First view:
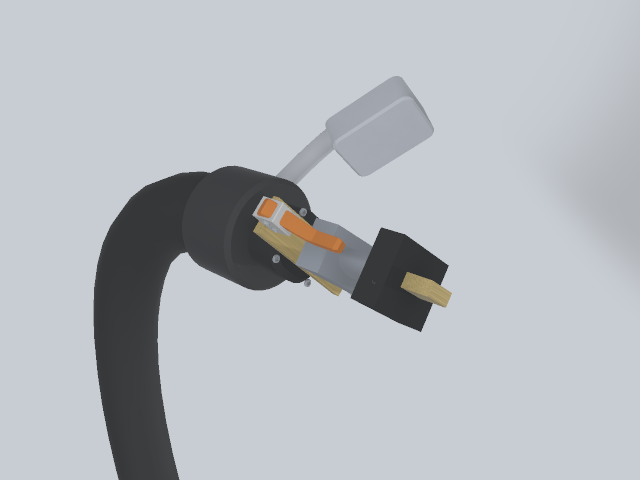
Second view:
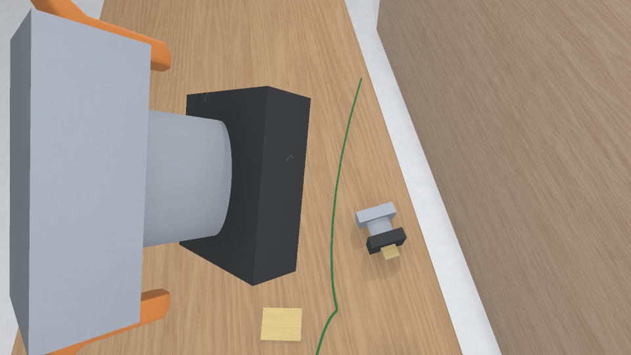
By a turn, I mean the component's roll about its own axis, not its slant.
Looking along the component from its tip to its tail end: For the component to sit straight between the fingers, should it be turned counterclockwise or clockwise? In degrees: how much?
7° clockwise
